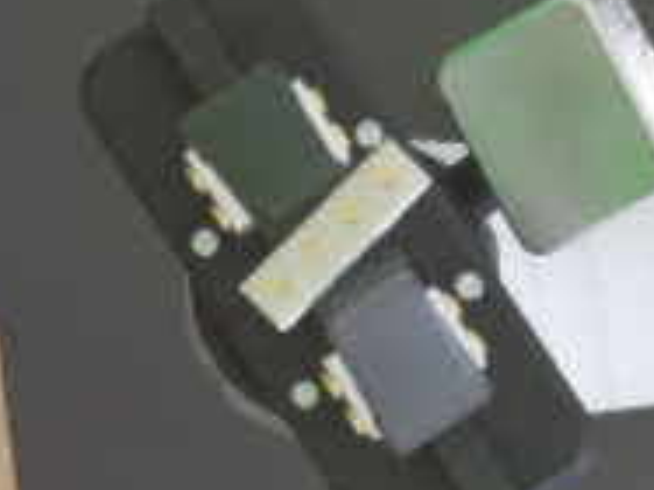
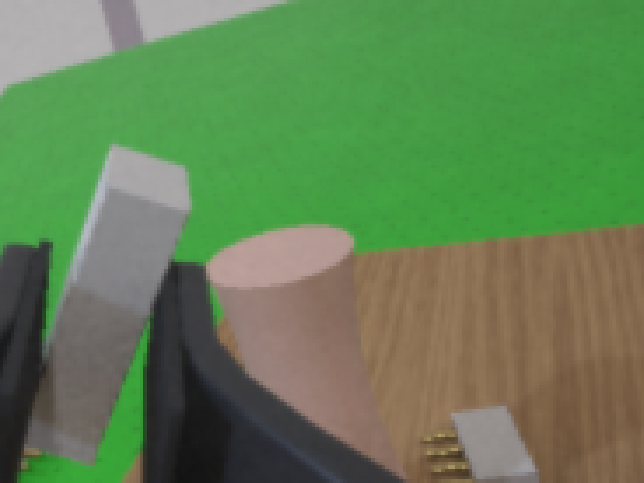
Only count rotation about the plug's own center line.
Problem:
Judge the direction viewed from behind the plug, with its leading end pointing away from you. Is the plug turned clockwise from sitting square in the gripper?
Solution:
Yes

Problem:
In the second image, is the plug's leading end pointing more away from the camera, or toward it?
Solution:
Away

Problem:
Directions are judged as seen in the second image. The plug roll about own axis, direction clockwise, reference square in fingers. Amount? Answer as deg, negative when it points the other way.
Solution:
12
